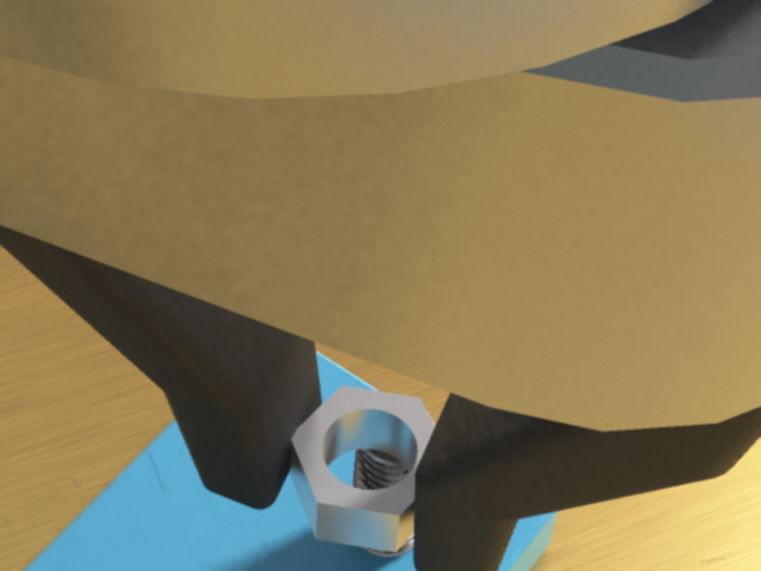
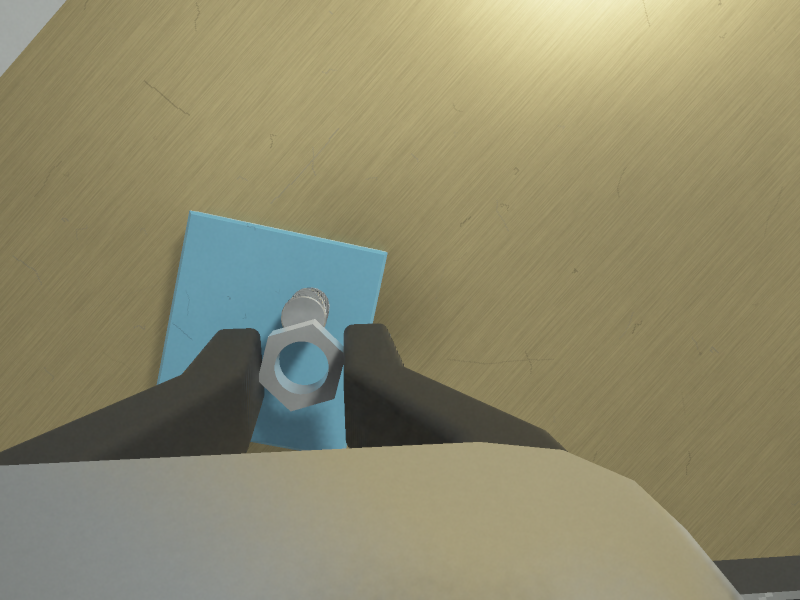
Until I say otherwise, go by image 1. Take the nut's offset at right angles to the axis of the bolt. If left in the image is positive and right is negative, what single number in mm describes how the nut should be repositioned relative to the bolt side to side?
-2.9 mm
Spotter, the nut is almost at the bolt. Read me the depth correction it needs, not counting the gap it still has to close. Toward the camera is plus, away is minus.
-8.5 mm
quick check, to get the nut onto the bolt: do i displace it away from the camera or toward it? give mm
away from the camera, 8.5 mm
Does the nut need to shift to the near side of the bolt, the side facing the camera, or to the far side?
far
